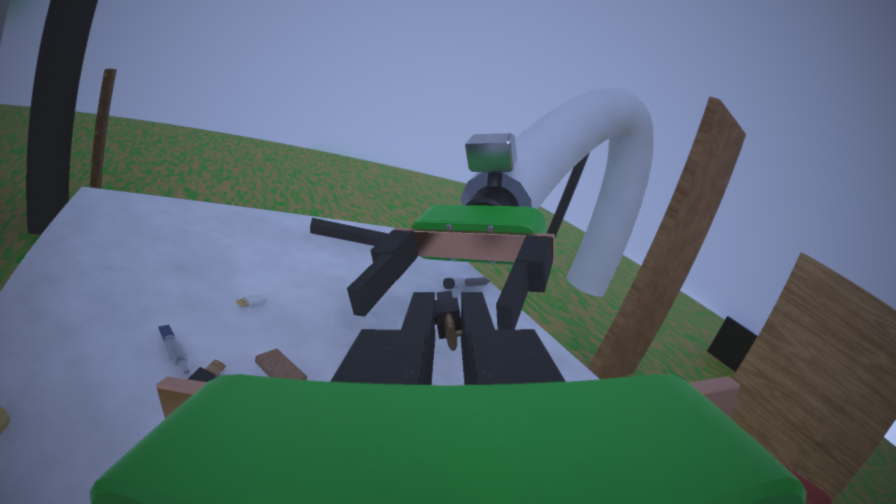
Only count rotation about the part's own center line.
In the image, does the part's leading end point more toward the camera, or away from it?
away
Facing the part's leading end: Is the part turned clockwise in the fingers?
yes
